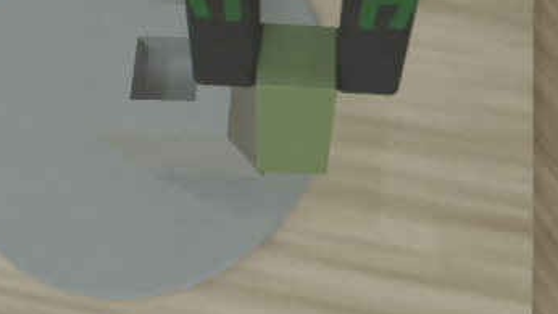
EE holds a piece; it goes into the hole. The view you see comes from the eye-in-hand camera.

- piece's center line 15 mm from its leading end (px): [295, 100]
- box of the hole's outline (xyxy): [129, 36, 202, 101]
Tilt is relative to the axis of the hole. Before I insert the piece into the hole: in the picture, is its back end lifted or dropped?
Lifted
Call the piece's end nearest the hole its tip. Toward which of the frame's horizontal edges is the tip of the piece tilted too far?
Toward the bottom edge
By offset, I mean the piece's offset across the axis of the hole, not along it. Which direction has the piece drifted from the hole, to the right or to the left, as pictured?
It has drifted to the right.
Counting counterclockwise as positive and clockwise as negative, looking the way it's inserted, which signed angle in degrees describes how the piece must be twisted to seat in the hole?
-3°
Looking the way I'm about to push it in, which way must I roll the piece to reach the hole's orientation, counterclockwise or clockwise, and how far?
Clockwise, 3°.
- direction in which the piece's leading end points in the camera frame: [-0.07, 0.54, 0.84]
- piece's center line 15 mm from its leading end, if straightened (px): [278, 121]
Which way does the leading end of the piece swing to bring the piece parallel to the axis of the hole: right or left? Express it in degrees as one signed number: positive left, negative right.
-10
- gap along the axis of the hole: 5.0 mm
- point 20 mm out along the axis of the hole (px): [133, 31]
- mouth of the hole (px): [166, 68]
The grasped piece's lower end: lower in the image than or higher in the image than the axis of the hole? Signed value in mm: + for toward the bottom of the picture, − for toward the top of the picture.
17.1
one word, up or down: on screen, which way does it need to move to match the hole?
up
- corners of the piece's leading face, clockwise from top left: [263, 114], [325, 118], [323, 173], [258, 170]
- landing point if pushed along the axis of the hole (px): [297, 150]
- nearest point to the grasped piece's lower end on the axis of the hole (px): [158, 59]
